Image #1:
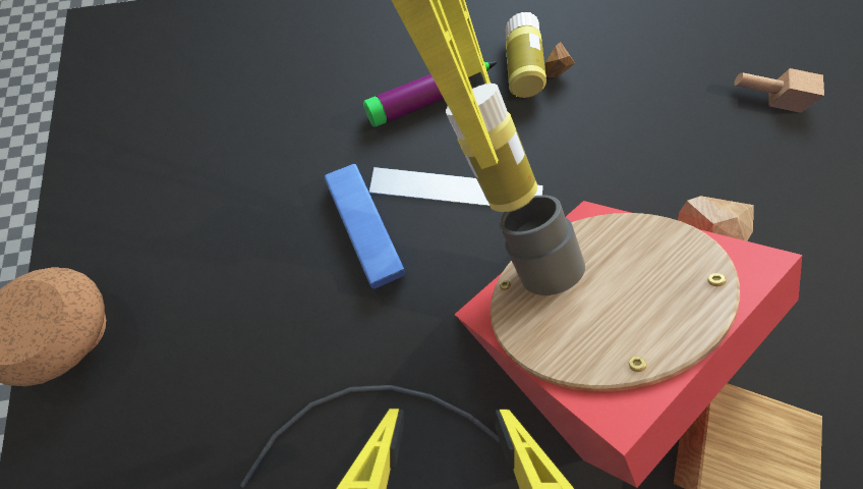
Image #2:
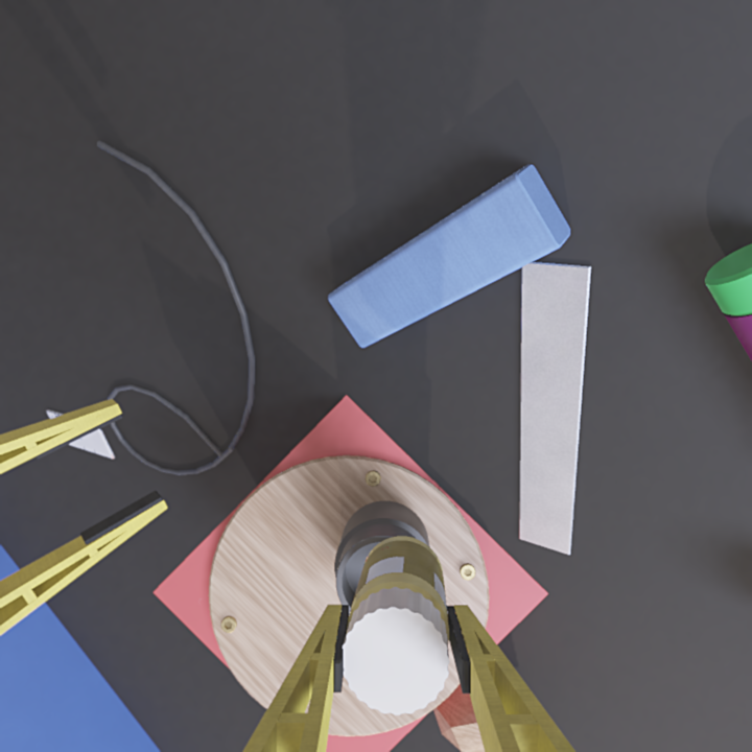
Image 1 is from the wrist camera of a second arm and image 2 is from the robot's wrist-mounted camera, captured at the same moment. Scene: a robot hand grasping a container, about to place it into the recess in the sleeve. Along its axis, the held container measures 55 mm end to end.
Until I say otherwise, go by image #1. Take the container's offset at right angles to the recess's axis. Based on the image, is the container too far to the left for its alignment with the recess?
Yes

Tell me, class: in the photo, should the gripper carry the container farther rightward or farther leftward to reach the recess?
It should carry it farther rightward.

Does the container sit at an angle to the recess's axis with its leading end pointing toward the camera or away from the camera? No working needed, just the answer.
Away

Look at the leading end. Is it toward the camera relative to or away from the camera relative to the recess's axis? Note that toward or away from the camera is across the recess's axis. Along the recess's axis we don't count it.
Away

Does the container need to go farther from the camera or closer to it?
Closer to the camera, by 7.8 mm.
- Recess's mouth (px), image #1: [528, 213]
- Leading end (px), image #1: [514, 197]
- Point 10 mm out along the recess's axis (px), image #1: [522, 197]
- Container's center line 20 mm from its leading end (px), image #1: [500, 165]
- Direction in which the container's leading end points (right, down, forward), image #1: [0.45, 0.69, 0.56]
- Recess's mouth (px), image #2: [382, 582]
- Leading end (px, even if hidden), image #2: [402, 574]
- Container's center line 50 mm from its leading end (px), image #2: [396, 650]
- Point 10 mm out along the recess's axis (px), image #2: [381, 594]
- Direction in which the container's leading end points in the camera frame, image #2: [0.08, 0.00, 1.00]
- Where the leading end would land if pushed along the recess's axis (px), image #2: [402, 566]
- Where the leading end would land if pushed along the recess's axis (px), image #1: [518, 208]
